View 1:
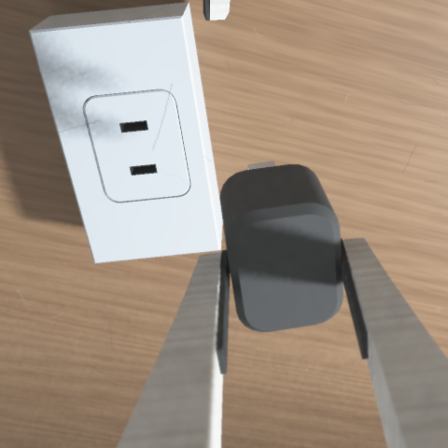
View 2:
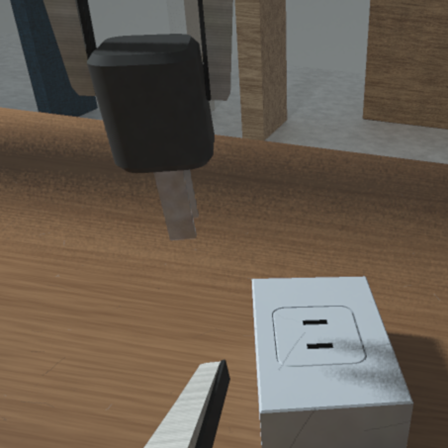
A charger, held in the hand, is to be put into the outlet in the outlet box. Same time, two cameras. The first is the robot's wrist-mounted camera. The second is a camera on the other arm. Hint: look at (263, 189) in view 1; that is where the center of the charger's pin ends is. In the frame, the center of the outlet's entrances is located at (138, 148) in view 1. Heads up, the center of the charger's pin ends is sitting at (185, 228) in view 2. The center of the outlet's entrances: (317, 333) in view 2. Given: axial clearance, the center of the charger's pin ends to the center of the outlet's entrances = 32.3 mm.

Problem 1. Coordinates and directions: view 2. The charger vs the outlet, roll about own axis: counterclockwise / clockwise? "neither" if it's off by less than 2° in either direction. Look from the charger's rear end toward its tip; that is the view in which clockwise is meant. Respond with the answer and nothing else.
neither
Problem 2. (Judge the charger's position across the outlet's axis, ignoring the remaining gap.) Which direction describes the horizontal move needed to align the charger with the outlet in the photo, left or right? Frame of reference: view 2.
Right
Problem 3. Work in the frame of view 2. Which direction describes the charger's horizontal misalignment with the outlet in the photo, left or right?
Left
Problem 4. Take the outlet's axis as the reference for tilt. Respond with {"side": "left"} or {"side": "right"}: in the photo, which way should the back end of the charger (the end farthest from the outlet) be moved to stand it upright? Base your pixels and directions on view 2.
{"side": "right"}
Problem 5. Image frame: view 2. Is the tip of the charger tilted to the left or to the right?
The tip is tilted to the right.
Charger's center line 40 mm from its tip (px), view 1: (287, 272)
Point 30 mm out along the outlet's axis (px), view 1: (121, 191)
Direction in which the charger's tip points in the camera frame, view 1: [-0.15, -0.51, 0.85]
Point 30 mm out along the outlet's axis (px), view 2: (319, 239)
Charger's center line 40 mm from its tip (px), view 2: (146, 49)
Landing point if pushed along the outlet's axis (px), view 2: (198, 334)
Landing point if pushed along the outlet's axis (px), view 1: (260, 143)
